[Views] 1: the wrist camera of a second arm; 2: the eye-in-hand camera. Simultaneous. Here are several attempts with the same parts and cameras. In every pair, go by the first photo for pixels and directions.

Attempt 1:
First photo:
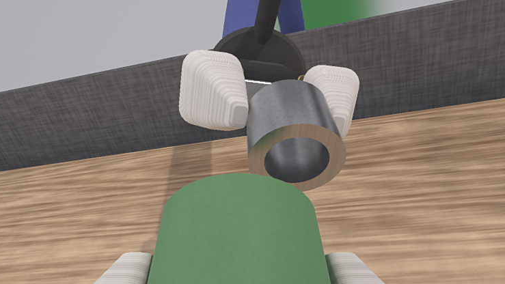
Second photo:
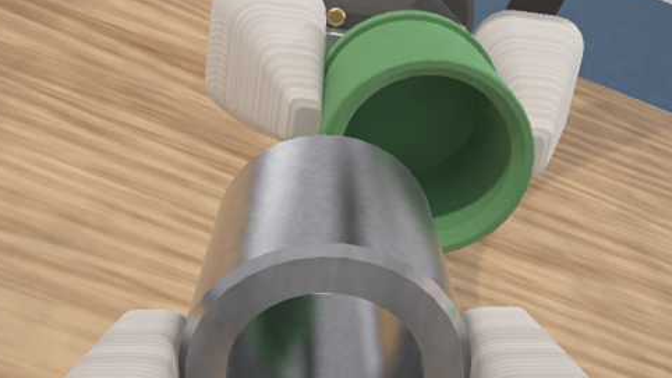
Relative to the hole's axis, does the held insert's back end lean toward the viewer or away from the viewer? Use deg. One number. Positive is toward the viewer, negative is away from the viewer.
-2
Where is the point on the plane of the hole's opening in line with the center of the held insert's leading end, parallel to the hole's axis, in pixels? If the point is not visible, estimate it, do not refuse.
x=309, y=226
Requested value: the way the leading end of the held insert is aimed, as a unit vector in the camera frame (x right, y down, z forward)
[0.00, 0.61, -0.79]
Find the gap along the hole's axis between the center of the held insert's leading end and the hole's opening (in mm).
23.4 mm

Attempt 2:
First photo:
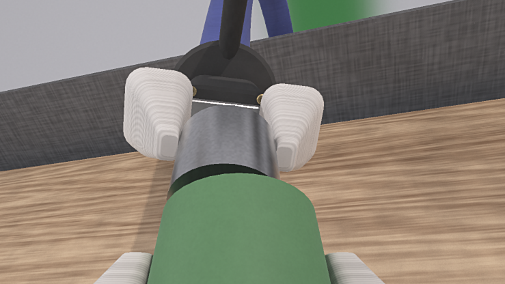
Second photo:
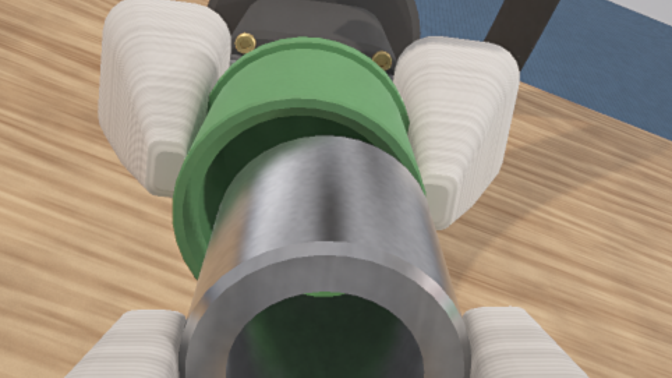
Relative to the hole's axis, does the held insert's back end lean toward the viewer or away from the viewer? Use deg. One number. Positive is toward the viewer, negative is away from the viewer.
-3
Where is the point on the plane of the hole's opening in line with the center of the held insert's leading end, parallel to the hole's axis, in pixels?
x=224, y=220
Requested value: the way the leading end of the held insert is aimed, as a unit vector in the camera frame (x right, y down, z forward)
[0.01, 0.59, -0.80]
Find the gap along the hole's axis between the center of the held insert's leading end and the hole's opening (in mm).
4.8 mm
